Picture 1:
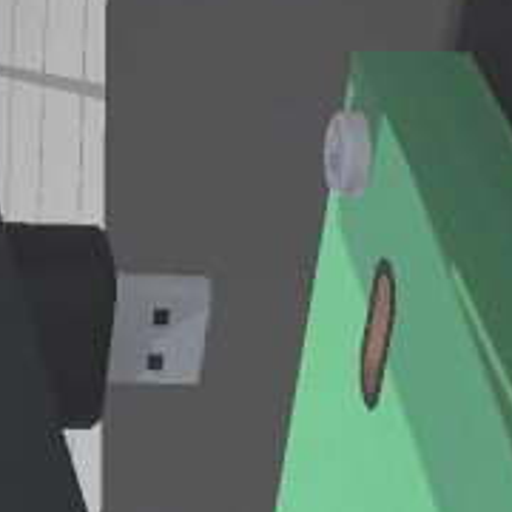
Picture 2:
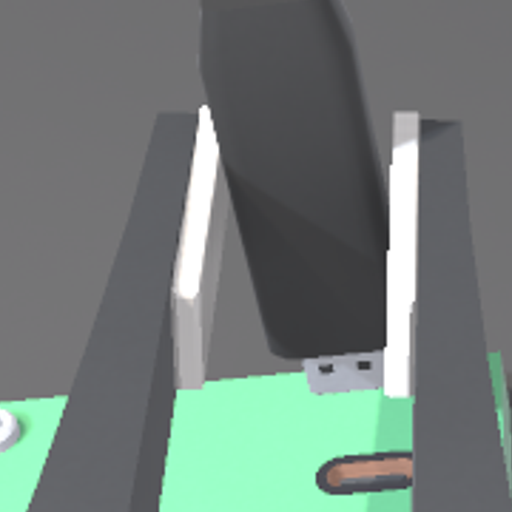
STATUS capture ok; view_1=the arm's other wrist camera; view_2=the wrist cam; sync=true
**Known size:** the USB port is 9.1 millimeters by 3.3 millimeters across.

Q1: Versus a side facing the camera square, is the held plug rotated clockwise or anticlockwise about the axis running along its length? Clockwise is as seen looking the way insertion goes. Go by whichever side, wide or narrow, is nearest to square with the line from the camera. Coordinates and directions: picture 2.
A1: clockwise
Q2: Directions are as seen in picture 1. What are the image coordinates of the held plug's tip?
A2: (204, 330)
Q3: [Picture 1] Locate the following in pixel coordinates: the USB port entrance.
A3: (377, 334)
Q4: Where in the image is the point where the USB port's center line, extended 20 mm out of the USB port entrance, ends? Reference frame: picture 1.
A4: (84, 325)
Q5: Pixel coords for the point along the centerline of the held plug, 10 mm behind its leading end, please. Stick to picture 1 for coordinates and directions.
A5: (57, 326)
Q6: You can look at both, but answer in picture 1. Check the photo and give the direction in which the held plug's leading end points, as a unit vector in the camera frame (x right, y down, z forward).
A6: [1.00, 0.03, 0.02]
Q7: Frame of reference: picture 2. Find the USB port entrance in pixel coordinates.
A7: (371, 472)
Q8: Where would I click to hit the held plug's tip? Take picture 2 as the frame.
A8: (351, 384)
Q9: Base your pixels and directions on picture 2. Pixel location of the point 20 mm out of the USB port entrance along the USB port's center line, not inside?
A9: (337, 318)
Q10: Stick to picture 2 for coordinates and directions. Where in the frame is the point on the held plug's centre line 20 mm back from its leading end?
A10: (315, 220)
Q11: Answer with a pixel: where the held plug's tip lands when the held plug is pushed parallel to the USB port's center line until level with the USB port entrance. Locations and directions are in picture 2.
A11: (371, 474)
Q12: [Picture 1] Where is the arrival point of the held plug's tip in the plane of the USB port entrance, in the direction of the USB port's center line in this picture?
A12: (378, 336)
